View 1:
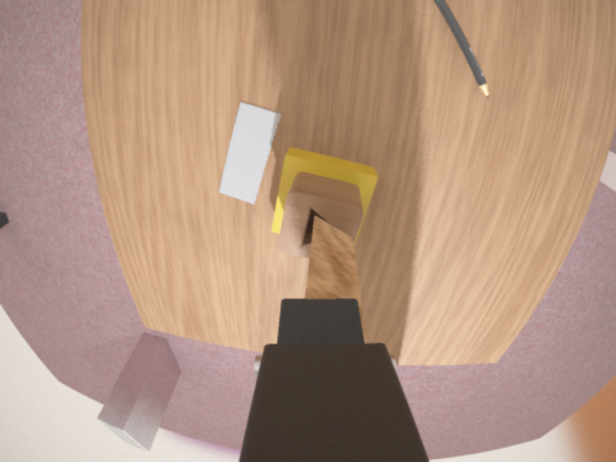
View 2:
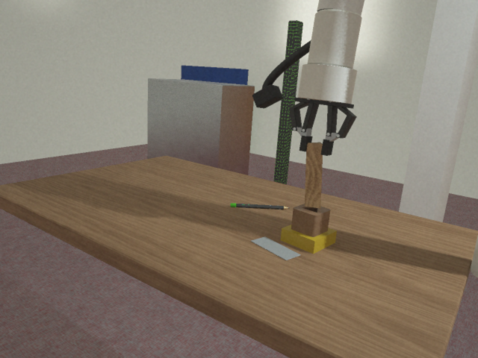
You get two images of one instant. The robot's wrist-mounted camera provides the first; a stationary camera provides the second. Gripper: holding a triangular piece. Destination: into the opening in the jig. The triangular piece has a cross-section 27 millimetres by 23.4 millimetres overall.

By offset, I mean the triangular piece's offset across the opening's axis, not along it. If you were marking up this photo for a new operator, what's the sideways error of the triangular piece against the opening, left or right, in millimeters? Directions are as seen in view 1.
Right, 5.3 mm

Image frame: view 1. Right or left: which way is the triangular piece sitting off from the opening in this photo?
right

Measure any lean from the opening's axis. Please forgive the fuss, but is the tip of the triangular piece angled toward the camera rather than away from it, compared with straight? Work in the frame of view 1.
No

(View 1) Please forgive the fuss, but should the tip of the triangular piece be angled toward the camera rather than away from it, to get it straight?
Yes

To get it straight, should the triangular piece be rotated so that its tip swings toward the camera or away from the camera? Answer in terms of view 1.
Toward the camera

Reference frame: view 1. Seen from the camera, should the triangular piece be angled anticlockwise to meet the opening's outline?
No

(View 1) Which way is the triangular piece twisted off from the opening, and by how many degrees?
Counterclockwise, 11.6°

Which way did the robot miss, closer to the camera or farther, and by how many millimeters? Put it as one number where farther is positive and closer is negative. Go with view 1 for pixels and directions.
+1.2 mm
